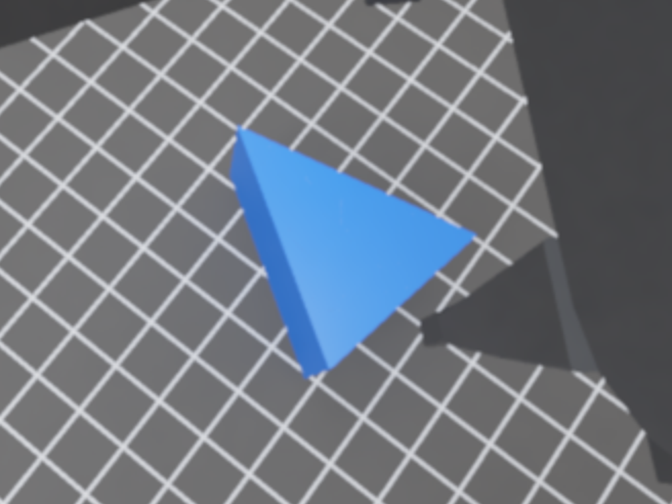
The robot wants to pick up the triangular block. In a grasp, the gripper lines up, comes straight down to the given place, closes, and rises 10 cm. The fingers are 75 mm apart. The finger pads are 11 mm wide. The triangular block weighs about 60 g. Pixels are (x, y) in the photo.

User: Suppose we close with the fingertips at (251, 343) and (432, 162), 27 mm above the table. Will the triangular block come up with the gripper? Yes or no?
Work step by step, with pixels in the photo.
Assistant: Way in: clear.
The fingers overlap it by 11 mm from their tips.
Width at the pads: 41 mm
Once gripped, the pads press on it about 25° from head-on.
Weight: about 60 g
Center of mass: (331, 257), 2 mm horizontally from the middle of where it's gripped
The pads can hold that.
Answer: Yes
